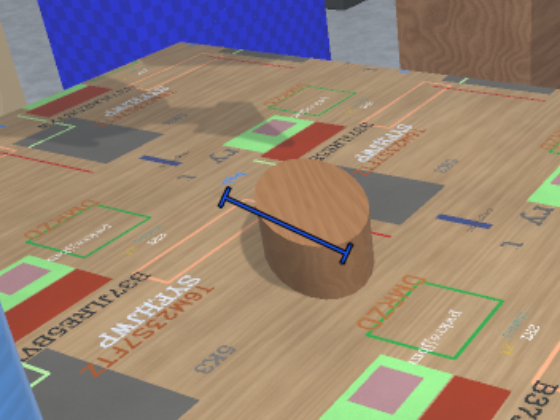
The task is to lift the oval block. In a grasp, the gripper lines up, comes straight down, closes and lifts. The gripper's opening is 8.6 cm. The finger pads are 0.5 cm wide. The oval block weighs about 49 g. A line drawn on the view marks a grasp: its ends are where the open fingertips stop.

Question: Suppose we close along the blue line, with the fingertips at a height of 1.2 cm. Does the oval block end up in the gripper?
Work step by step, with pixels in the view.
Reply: Open fingertips: (224, 197) and (346, 253)
Way in: a finger hits the oval block at (342, 231).
Answer: No.
